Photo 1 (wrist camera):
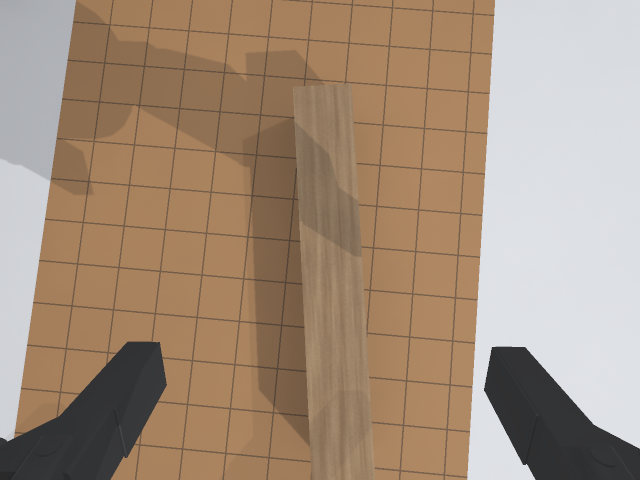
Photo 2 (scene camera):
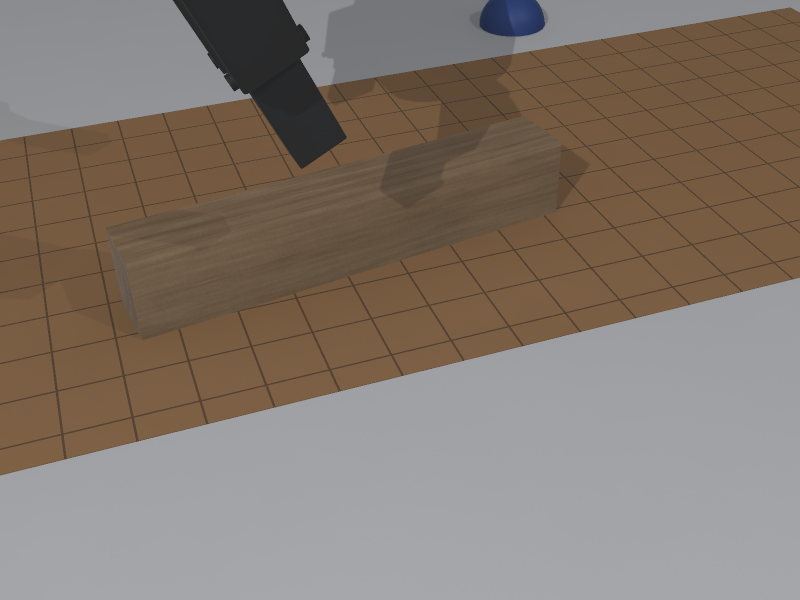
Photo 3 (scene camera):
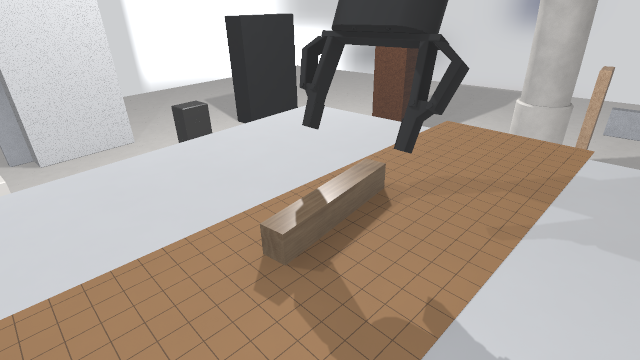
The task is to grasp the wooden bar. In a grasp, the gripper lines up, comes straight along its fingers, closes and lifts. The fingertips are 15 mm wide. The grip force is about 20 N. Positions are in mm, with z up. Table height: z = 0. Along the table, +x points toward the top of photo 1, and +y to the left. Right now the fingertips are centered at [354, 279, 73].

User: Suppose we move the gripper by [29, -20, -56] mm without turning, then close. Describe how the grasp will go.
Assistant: It's held firmly, and lifts cleanly.

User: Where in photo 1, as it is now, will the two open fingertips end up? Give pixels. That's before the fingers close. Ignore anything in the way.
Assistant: [261, 266] and [479, 269]

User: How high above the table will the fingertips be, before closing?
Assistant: 18 mm

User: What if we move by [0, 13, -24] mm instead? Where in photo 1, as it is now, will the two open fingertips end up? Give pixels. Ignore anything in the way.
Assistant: [154, 348] and [422, 351]

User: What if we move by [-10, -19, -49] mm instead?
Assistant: [257, 361] and [487, 365]
